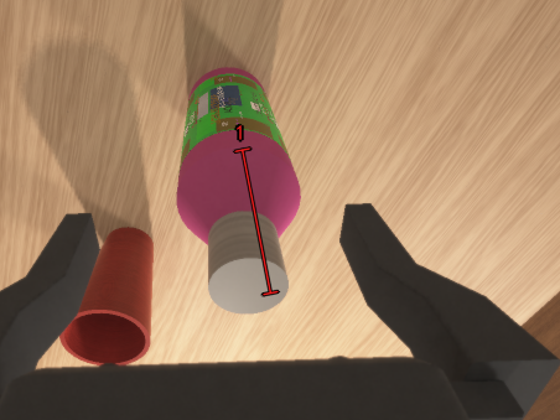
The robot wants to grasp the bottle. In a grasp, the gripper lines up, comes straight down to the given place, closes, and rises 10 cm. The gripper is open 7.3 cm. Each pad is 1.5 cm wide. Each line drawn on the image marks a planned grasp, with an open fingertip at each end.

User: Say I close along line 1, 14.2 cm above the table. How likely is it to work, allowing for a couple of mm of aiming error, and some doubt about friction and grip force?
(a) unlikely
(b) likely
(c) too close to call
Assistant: b
